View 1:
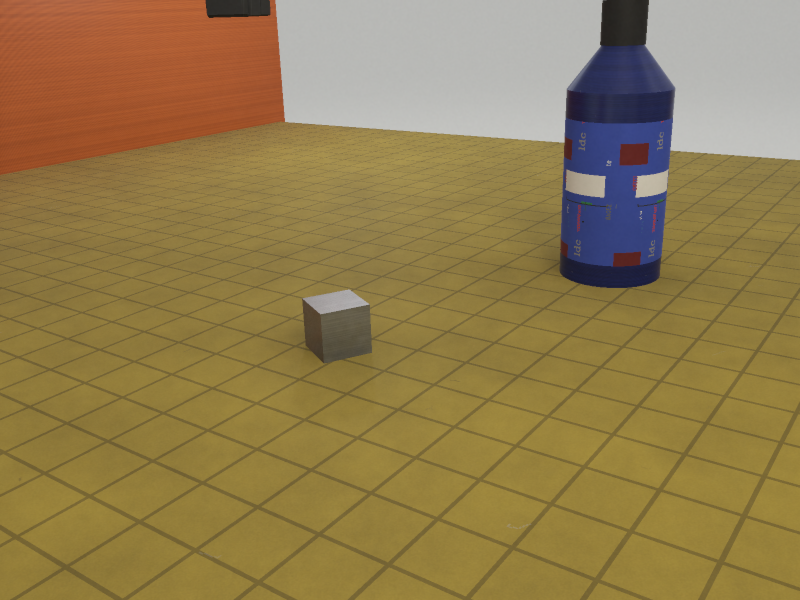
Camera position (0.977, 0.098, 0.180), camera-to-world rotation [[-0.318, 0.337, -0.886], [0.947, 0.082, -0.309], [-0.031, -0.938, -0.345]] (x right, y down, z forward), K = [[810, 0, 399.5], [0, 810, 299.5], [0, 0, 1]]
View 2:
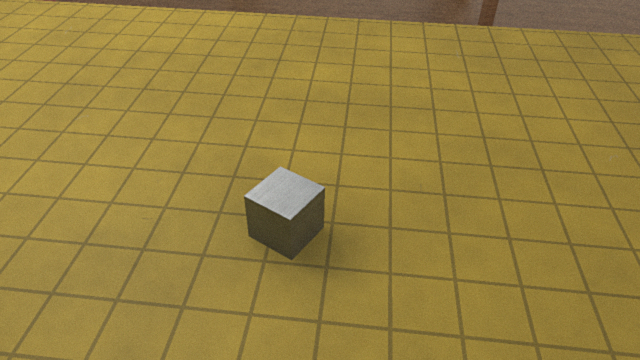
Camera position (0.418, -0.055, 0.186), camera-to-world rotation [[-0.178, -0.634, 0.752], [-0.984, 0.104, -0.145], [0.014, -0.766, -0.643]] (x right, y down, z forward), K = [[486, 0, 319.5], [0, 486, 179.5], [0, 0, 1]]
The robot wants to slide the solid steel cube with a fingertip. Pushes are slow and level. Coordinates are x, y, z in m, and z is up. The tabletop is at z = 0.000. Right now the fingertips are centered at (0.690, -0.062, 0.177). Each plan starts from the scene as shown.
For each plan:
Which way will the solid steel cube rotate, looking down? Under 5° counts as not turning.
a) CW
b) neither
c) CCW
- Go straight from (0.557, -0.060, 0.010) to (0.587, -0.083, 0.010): c
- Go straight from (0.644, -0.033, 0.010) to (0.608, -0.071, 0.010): a
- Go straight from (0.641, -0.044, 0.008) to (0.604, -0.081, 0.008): a
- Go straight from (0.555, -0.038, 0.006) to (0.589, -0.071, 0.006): c
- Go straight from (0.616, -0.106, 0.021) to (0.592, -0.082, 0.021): a
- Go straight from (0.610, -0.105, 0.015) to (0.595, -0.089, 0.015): a
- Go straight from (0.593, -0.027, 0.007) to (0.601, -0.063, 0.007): a
